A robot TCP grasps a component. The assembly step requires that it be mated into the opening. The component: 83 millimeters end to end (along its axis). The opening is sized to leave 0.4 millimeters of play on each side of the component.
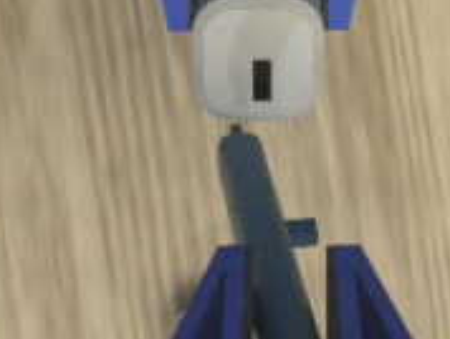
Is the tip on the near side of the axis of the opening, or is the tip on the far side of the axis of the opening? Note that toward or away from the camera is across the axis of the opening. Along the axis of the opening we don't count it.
Far side

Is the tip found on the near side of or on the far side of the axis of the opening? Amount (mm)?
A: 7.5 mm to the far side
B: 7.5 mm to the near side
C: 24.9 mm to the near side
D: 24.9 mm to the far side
A

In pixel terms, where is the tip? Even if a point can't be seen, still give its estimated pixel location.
(234, 136)

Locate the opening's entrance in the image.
(261, 80)

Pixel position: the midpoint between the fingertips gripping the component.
(289, 293)

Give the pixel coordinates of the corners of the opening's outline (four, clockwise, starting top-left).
(254, 61), (268, 61), (269, 99), (254, 99)

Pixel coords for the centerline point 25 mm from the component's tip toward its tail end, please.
(251, 200)

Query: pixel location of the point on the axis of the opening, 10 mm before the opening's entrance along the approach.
(261, 101)

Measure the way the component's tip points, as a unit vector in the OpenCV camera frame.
[-0.11, -0.38, 0.92]

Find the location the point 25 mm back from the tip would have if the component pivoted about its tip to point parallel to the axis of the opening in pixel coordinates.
(230, 200)

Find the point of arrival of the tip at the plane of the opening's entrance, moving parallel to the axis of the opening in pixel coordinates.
(235, 117)
